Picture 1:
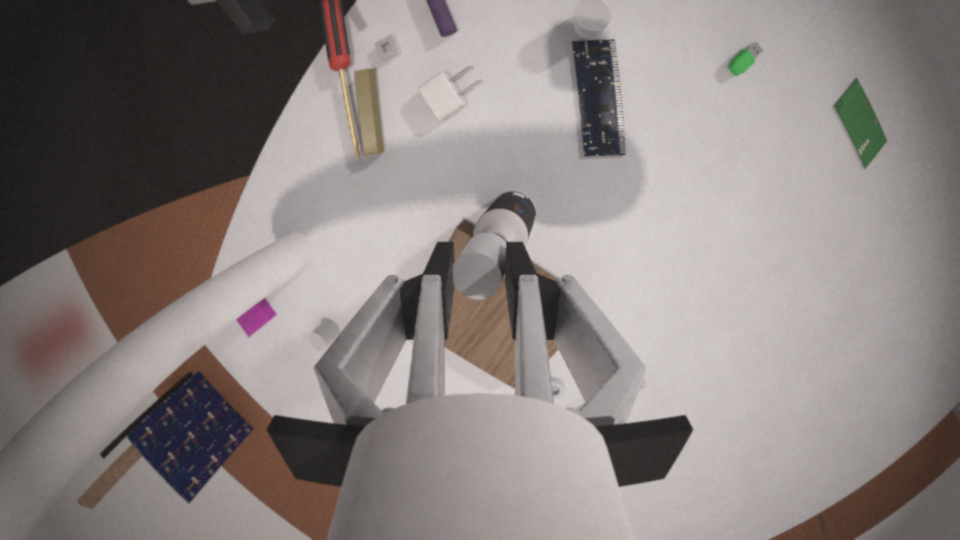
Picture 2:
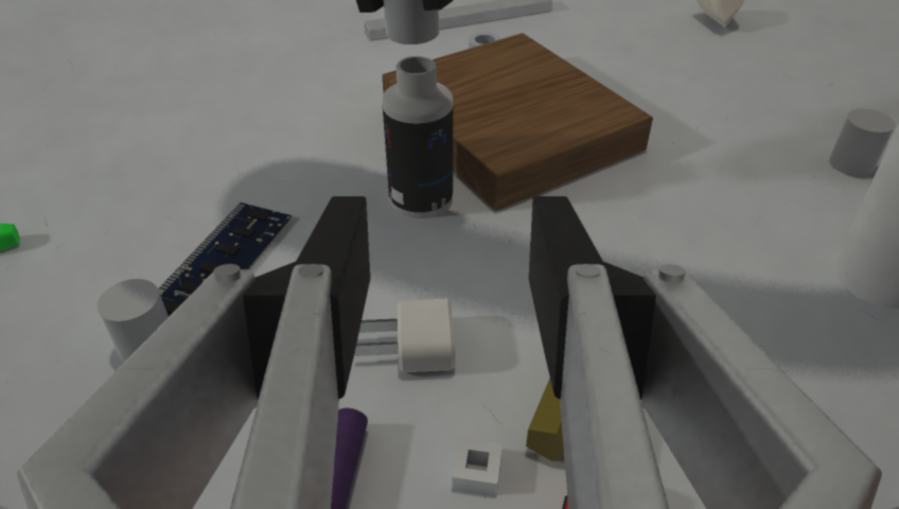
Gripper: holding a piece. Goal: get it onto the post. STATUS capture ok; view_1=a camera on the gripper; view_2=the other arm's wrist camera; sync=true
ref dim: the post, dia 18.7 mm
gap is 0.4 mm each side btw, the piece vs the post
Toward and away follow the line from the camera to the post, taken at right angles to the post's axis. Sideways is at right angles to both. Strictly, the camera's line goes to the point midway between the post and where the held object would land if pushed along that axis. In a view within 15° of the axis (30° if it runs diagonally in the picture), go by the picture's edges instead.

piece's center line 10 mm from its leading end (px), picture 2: (411, 11)
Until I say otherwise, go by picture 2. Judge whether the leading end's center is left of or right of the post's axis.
left
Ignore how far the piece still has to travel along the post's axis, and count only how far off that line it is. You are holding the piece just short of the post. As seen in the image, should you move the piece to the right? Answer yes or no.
Yes
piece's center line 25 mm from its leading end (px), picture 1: (477, 273)
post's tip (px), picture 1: (494, 246)
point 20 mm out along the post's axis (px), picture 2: (414, 23)
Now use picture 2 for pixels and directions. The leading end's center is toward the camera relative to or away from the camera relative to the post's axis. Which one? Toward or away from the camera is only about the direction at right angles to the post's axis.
toward
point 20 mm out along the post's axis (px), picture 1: (486, 259)
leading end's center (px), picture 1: (488, 253)
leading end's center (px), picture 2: (412, 32)
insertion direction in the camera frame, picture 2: [0.00, 0.74, 0.67]
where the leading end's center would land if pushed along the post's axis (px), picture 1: (494, 243)
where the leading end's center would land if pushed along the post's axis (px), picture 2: (414, 66)
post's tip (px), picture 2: (416, 65)
